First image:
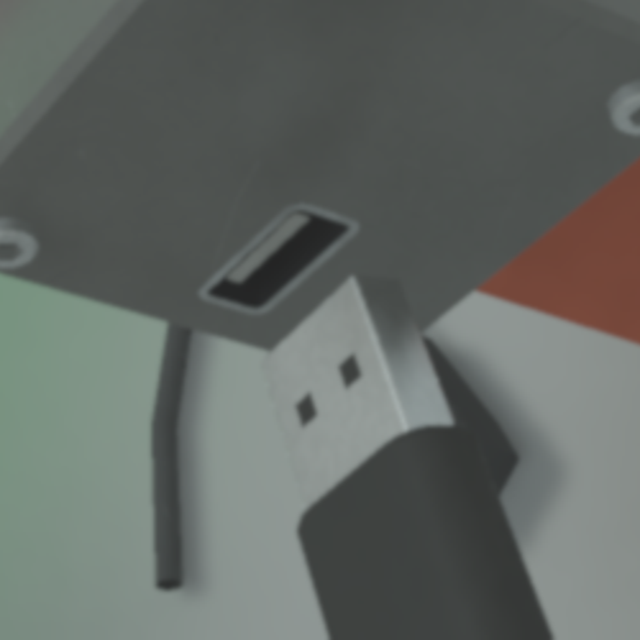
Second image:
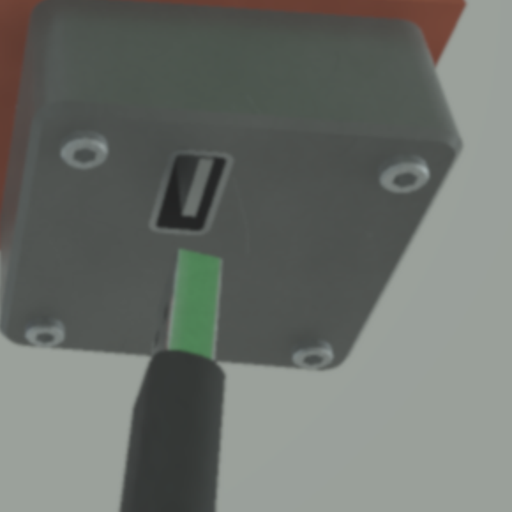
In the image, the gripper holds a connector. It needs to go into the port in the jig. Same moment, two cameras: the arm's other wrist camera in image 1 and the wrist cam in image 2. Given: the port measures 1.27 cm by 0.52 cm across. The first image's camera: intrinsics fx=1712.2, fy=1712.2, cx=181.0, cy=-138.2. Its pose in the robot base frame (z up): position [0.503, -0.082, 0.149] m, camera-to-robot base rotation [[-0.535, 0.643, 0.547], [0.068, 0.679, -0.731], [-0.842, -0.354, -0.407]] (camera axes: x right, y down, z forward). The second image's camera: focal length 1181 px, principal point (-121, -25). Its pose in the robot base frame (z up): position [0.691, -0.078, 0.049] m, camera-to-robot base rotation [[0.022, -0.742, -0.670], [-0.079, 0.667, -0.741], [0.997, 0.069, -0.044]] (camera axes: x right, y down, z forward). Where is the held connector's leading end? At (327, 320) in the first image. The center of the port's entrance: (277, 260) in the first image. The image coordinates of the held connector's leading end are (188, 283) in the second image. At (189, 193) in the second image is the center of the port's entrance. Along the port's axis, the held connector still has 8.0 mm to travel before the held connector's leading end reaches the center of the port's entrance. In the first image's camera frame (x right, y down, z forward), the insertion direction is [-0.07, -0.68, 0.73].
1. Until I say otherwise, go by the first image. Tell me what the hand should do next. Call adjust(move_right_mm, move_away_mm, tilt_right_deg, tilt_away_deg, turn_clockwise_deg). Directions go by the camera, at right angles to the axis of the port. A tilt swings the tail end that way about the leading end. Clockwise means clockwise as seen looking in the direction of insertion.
adjust(-3.1, 3.6, -10, -5, 0)
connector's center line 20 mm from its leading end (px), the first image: (422, 595)
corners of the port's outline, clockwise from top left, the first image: (204, 293), (297, 207), (353, 226), (259, 310)
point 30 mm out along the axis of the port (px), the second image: (229, 470)
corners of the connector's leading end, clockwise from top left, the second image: (177, 246), (223, 257), (199, 318), (156, 308)
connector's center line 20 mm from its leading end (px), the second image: (169, 468)
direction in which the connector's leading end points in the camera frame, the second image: [0.27, -0.67, 0.69]
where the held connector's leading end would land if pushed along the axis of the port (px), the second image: (180, 220)
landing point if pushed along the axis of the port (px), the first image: (314, 228)
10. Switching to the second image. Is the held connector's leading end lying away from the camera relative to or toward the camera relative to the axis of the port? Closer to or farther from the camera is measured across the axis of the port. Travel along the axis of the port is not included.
away
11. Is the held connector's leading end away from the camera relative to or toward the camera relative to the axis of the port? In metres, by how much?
away, 0.0046 m
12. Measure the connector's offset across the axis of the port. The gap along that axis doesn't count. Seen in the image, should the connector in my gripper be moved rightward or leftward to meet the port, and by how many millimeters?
Rightward, 1.4 mm
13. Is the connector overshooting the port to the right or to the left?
left
